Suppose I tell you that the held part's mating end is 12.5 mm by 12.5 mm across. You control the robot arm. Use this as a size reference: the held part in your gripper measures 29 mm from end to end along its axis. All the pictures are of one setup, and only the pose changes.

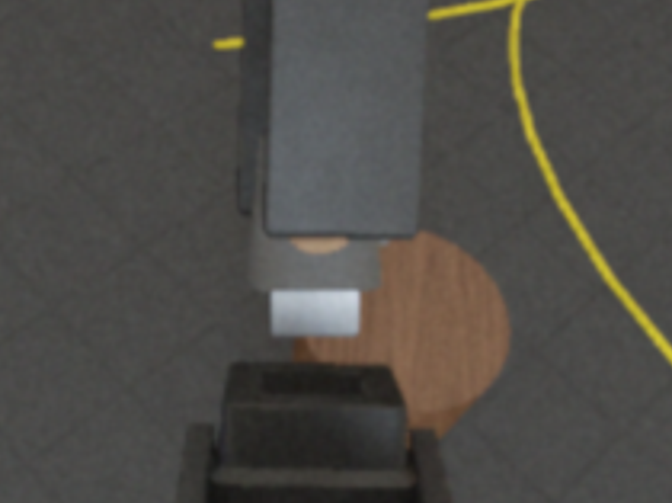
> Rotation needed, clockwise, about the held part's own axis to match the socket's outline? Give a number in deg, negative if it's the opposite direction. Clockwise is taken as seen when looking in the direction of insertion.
2
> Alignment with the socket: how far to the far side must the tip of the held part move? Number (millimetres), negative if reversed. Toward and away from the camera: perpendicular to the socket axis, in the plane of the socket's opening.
-14.0
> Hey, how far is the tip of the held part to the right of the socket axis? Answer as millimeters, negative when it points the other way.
-0.2
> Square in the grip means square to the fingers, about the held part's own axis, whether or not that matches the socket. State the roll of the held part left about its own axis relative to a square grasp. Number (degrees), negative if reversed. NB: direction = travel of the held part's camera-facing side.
7
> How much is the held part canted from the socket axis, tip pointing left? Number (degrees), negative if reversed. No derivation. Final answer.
-1
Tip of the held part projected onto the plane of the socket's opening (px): (311, 358)
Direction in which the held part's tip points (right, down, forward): [0.00, 0.99, 0.16]
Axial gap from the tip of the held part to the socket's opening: 4.8 mm

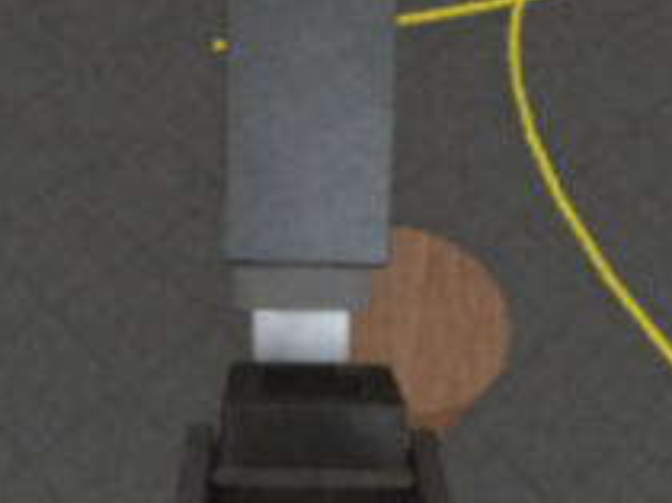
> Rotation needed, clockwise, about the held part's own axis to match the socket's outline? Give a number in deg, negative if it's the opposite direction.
0
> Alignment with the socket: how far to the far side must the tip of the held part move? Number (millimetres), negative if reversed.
-2.8
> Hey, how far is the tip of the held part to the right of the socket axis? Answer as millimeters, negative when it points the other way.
-1.9
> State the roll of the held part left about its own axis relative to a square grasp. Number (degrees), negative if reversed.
0
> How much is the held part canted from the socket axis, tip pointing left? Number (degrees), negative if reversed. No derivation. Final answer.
0
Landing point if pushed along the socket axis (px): (299, 376)
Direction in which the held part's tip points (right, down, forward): [-0.01, 1.00, 0.08]
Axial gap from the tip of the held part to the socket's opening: 3.1 mm

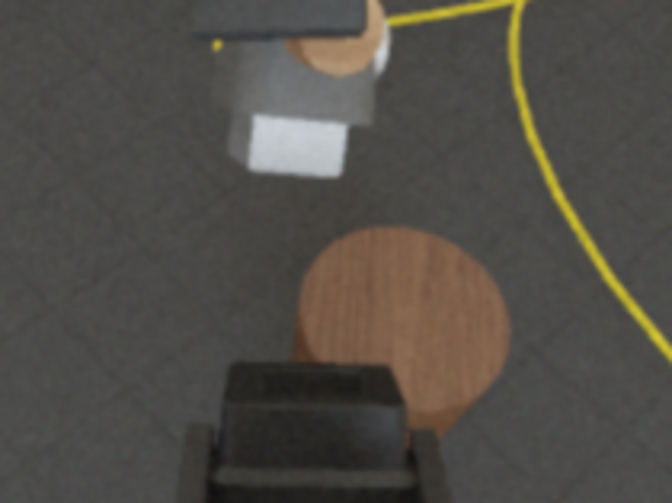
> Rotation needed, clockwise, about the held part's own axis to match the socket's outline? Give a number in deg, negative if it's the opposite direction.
16
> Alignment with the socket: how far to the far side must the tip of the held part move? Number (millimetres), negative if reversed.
-1.6
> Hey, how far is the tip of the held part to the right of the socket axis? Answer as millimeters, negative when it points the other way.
-4.8
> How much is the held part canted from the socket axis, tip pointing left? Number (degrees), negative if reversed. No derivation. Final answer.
6
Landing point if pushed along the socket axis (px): (278, 378)
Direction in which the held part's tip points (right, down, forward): [-0.12, 0.96, 0.24]
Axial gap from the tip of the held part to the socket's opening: 29.7 mm

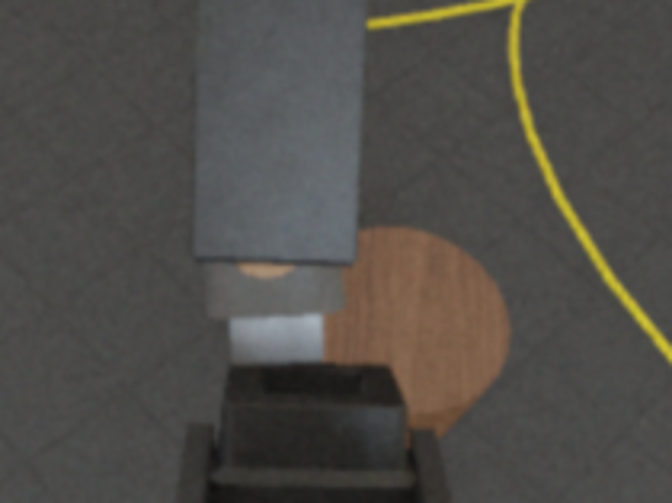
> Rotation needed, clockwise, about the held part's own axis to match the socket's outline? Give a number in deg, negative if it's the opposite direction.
-2
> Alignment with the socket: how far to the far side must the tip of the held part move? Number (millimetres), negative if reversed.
-5.1
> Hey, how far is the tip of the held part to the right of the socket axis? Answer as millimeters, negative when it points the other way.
-4.7
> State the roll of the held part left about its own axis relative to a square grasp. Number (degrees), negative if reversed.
2
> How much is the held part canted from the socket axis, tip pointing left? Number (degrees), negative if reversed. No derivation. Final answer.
-4
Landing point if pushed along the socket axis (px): (279, 372)
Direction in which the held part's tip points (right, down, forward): [0.06, 0.99, 0.16]
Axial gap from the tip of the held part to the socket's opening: 2.8 mm

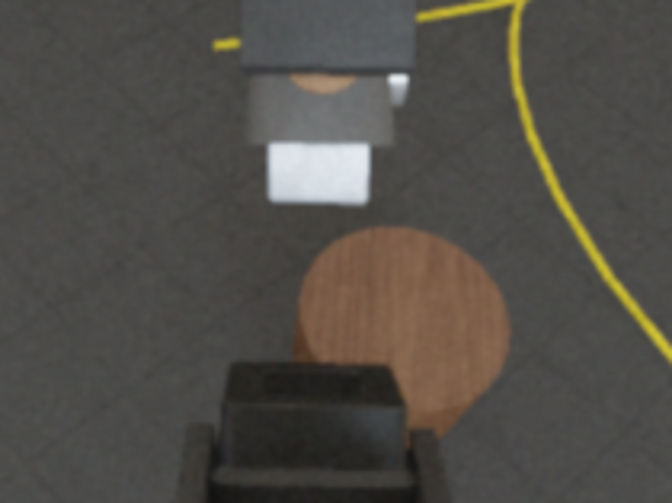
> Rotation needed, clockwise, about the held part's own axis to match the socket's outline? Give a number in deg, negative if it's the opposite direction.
0
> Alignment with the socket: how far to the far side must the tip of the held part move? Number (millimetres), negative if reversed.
0.0
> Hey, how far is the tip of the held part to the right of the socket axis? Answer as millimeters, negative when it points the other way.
0.0
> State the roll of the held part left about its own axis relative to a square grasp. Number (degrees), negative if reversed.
0
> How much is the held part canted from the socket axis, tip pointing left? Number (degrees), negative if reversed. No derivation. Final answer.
0
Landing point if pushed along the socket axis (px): (312, 381)
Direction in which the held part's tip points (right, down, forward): [-0.02, 0.99, 0.15]
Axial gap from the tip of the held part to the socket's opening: 25.5 mm

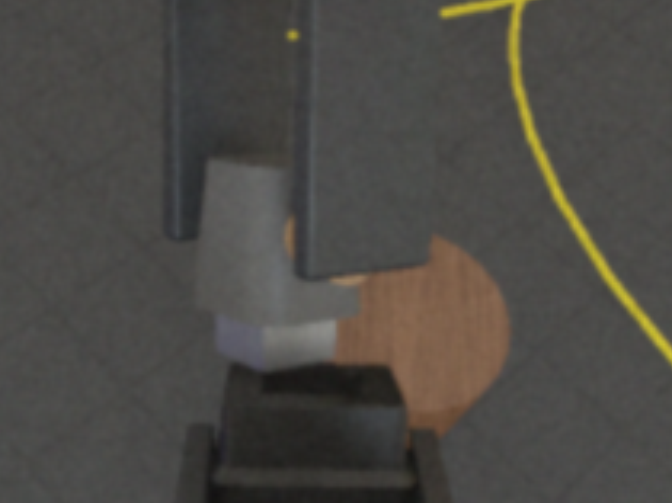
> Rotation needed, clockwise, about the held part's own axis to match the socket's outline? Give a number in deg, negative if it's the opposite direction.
35
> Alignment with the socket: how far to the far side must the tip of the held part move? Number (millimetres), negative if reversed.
-7.5
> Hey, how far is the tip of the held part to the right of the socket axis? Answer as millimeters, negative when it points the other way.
-5.5
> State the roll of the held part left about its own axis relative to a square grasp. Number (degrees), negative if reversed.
0
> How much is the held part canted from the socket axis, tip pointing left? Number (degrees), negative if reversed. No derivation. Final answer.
0
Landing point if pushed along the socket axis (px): (274, 368)
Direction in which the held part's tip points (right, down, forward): [-0.01, 0.98, 0.20]
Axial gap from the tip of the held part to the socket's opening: 1.8 mm

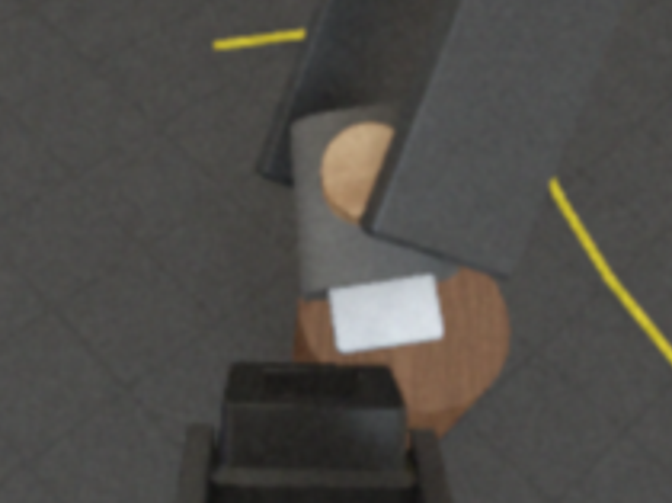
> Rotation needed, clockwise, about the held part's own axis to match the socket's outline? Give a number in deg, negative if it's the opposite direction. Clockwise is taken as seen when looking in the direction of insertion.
-1
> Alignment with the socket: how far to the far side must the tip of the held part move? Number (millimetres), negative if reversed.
12.2
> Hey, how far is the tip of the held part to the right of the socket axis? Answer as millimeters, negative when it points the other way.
9.8
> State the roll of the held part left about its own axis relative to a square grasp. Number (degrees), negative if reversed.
23
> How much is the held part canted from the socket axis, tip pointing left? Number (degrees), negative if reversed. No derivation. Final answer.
-10
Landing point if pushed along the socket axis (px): (385, 408)
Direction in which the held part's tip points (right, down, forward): [0.15, 0.98, -0.10]
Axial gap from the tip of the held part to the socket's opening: 8.1 mm

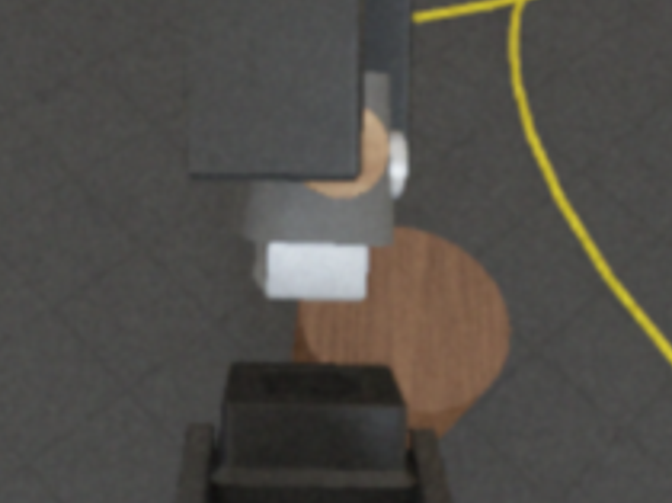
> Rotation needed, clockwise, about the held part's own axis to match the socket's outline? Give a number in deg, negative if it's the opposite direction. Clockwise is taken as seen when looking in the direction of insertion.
9
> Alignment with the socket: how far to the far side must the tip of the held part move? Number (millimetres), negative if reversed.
4.8
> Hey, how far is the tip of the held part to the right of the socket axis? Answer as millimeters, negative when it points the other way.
-1.0
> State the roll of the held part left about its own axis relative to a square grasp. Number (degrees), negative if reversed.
-25
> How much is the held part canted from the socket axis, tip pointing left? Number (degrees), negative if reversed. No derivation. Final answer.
2
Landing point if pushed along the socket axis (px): (304, 390)
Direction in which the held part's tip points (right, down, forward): [-0.05, 0.99, 0.15]
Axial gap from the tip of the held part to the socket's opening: 13.6 mm
